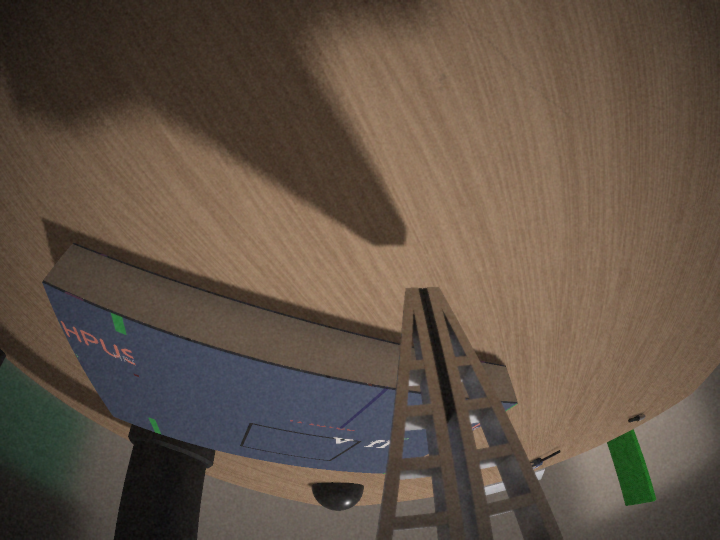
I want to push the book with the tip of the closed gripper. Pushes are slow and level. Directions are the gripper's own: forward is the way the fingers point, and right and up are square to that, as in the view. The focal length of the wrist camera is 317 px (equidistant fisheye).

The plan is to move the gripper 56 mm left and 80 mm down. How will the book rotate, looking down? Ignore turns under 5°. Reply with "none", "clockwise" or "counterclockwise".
none

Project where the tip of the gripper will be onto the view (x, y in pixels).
(286, 409)
